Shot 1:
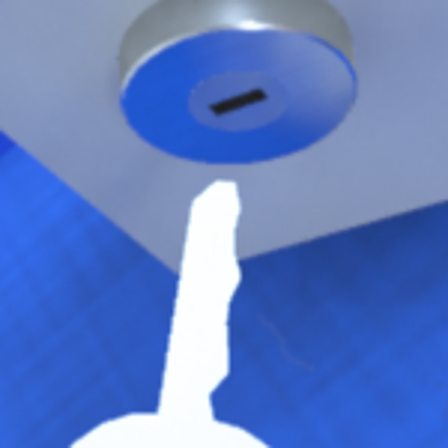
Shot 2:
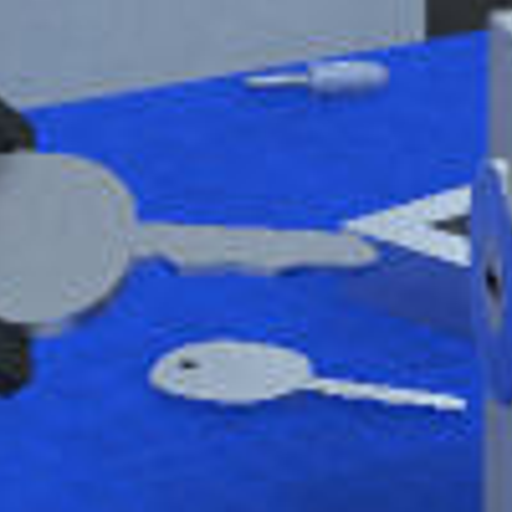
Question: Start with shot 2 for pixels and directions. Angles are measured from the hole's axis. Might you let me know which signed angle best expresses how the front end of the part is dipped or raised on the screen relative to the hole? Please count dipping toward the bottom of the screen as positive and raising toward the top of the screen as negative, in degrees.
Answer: +5°
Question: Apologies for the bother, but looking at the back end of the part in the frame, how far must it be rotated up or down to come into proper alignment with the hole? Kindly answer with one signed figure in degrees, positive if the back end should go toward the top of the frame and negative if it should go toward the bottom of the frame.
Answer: -5°
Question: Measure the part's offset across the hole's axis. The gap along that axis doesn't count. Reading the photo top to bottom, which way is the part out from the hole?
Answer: Toward the top
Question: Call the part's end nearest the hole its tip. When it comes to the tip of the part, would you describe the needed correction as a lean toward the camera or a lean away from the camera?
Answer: Away
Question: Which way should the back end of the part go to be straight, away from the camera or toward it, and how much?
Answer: Toward the camera, 10 degrees.
